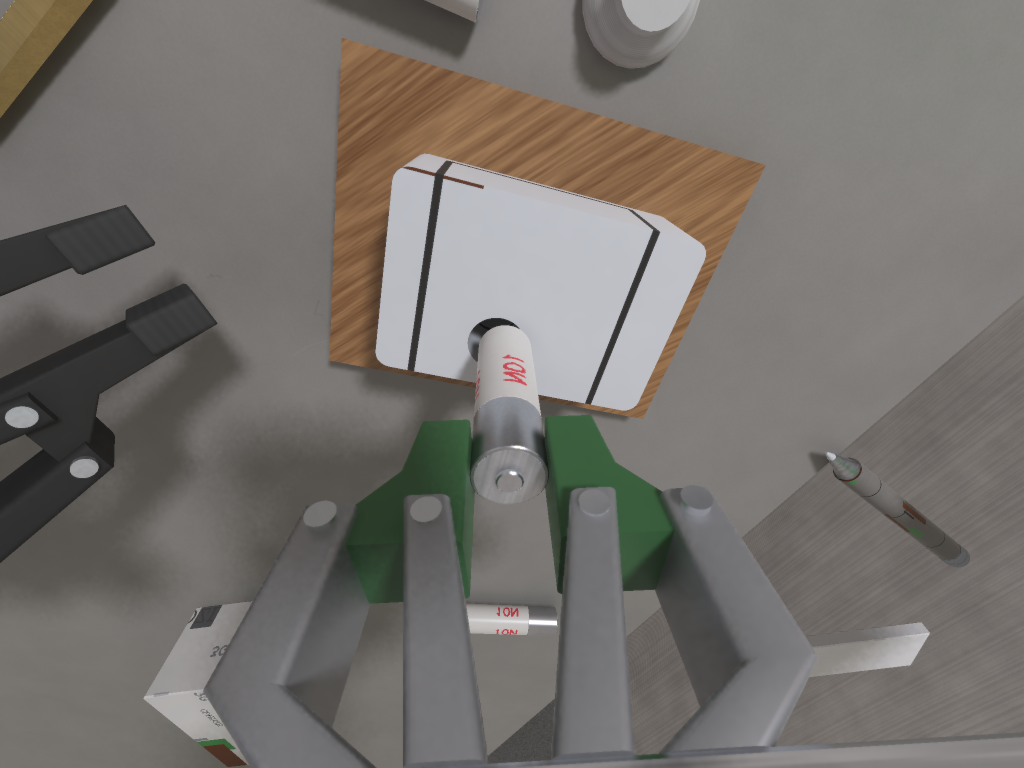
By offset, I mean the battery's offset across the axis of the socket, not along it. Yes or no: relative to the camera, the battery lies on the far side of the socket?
Yes
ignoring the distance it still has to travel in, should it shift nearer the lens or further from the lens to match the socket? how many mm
nearer the lens, 1 mm
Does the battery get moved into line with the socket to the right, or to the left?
left
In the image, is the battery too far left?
No
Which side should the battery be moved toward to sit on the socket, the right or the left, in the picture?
left
